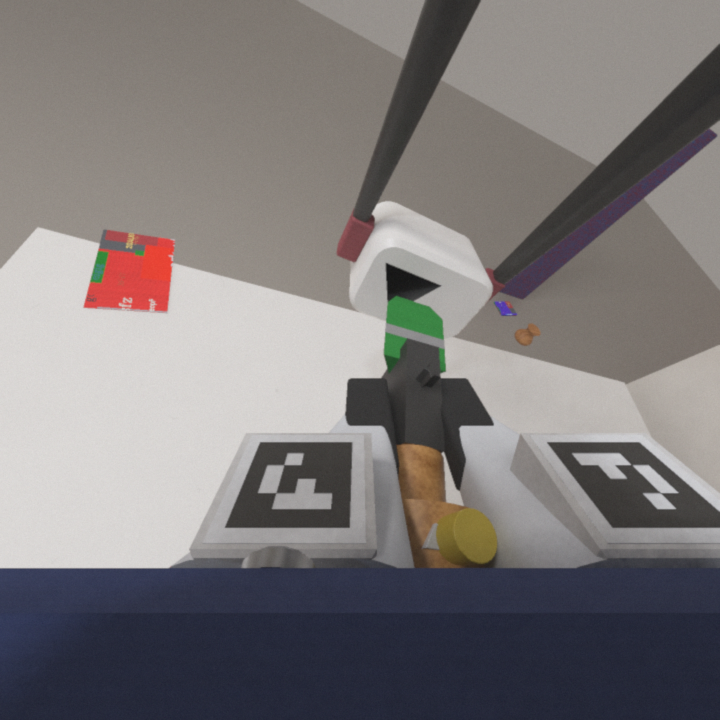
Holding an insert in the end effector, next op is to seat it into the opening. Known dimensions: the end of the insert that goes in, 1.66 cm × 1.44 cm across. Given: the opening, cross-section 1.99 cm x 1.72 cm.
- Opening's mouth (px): (405, 289)
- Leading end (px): (408, 308)
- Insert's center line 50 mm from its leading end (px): (405, 476)
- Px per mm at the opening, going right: 3.2
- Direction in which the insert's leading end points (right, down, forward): [0.11, -0.79, 0.60]
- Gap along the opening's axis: 7.8 mm
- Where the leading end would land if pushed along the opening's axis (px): (406, 293)
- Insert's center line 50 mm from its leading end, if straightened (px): (436, 468)

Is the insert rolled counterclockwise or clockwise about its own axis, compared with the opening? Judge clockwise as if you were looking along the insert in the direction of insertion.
Counterclockwise

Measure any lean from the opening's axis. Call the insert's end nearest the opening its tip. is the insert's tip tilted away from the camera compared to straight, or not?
no

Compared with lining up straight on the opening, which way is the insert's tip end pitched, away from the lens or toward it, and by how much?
Toward the lens, 4°

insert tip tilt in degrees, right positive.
7

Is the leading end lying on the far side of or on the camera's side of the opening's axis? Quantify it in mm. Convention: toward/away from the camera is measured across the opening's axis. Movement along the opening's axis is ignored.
Far side, 1.7 mm

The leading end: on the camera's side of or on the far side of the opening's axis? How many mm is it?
Far side, 1.7 mm
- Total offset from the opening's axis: 1.7 mm
